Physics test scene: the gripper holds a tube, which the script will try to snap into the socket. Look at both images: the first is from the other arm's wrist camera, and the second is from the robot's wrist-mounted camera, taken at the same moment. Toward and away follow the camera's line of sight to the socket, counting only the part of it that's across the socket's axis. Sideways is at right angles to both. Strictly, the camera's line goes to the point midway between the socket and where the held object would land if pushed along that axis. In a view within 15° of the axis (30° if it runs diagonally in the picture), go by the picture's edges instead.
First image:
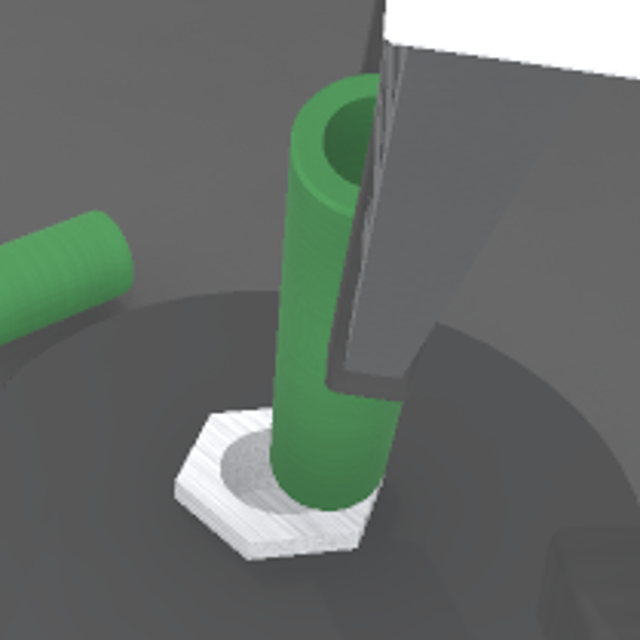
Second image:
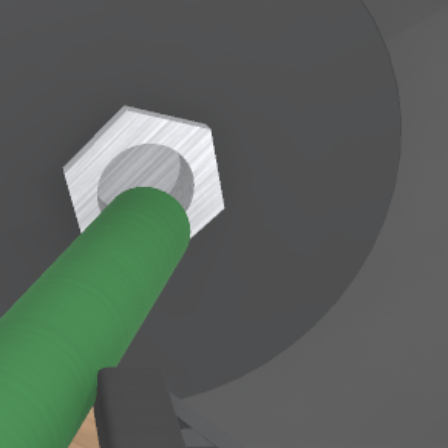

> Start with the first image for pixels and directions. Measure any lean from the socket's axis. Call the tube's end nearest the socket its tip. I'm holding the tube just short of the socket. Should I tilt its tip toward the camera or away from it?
Toward the camera.
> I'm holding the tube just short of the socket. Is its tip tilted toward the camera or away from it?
Away from the camera.
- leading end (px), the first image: (327, 456)
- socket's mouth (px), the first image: (282, 470)
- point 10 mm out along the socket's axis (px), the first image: (289, 416)
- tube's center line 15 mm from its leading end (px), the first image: (335, 411)
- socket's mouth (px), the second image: (145, 191)
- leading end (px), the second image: (145, 229)
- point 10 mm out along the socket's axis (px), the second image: (155, 212)
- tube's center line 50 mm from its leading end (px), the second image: (40, 367)
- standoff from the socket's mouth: 3.6 mm
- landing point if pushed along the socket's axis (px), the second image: (142, 222)
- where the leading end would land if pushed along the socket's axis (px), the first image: (325, 475)
